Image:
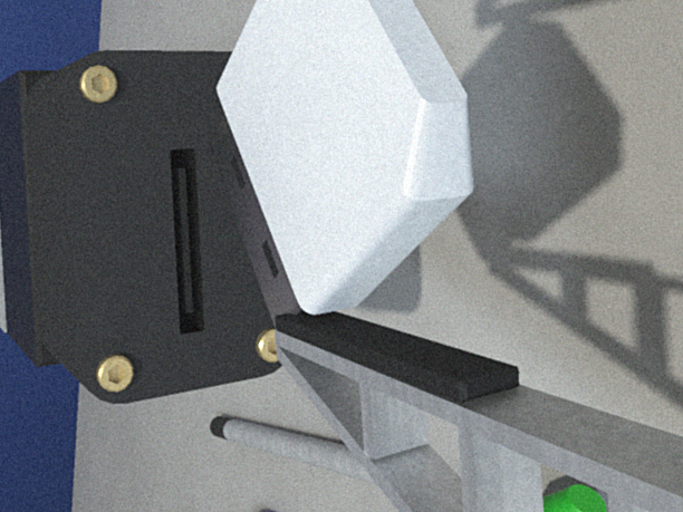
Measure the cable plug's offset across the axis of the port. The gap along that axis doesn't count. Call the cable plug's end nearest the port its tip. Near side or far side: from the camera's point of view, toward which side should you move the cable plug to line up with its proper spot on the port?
Far side
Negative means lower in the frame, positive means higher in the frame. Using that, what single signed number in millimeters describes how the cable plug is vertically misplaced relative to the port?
+3.1 mm
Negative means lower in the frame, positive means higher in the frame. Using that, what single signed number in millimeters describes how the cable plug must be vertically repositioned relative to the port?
-3.1 mm
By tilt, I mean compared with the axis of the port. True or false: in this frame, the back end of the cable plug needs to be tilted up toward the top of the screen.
False
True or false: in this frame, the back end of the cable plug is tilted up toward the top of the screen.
True
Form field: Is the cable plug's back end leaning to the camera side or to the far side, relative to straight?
The back end leans 10.8° to the camera side.
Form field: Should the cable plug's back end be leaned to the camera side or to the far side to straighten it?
The back end should be leaned 10.8° to the far side.
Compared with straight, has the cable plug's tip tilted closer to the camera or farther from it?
Farther from the camera.
